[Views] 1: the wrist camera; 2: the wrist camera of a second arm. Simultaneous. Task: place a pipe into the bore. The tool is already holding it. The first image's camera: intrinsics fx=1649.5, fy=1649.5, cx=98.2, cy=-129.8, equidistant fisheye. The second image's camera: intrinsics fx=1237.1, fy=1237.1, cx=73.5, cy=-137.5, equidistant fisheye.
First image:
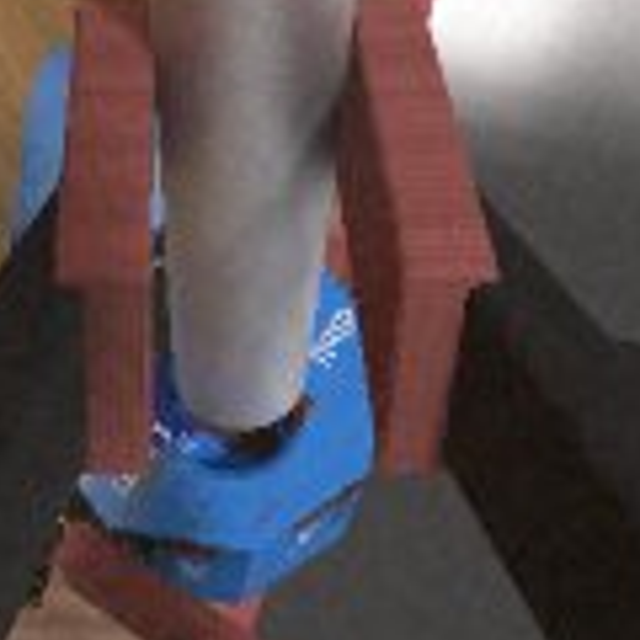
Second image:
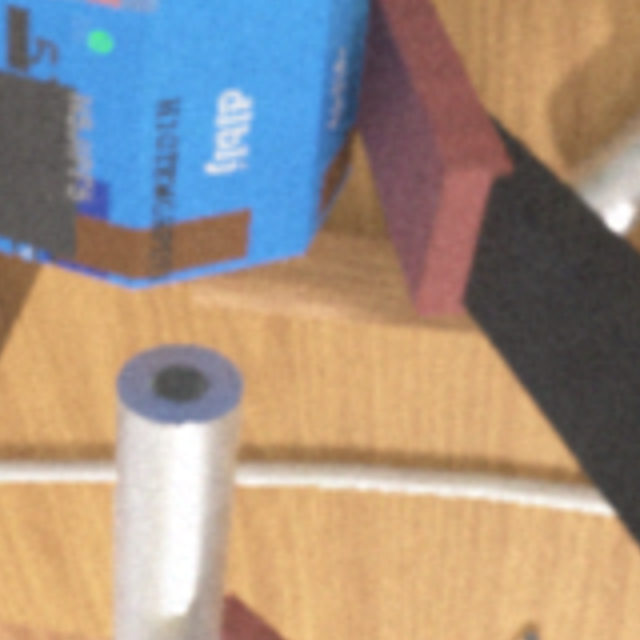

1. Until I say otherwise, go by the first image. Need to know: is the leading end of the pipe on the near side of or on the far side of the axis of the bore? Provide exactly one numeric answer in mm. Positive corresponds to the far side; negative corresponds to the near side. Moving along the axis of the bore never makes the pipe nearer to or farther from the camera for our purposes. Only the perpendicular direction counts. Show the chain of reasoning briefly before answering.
The first image: tip at [240, 367], bore at [230, 410]
The second image: tip at [180, 383], bore at [160, 188]
Let g be the gap along the axis, d the offset away from the first image's camera, and s the offset to the right in the first image
s ≈ 0.6 mm
In the first image it looks 5.8 mm out along the axis: 0.34 g + 0.94 d = 5.8
In the second image it looks 27.2 mm out along the axis: 0.86 g - 0.21 d + 0.47 s = 27.2
Solving: g = 30.1 mm, d = -4.7 mm
So: -4.7

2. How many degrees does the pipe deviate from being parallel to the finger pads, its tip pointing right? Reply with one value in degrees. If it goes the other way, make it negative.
2

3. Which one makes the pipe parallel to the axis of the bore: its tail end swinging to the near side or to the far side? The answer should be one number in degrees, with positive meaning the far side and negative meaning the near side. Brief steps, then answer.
If it were straight, the pipe would be seen about 21° from end-on
It's seen about 21° from end-on
Its tail end leans 21 - 21 = 0°
So: 0

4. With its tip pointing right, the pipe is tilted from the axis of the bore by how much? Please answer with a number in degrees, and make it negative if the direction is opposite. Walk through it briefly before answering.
Tip at [240, 367]
50 mm back along its center line: [245, 198]
If it were straight, that would be at [264, 197]
The difference has a component of 17.9 px left
At about 9.53 px/mm, that's 17.9 / 9.53 = 1.9 mm
Its tail end leans asin(1.9 / 50) = 2° that way, so its tip points right
So: 2

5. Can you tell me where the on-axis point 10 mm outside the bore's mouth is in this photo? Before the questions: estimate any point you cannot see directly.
[233, 387]

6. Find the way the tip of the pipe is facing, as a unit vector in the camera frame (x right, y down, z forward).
[0.06, 0.62, 0.78]

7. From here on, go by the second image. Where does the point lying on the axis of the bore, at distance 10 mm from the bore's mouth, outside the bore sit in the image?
[157, 253]

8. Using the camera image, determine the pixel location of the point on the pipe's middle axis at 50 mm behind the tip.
[168, 602]

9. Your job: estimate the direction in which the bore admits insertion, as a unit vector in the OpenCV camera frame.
[0.01, -0.96, -0.28]

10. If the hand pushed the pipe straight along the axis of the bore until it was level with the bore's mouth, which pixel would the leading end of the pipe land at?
[192, 199]

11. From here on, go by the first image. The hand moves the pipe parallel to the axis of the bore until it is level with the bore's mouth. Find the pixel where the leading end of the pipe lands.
[229, 439]
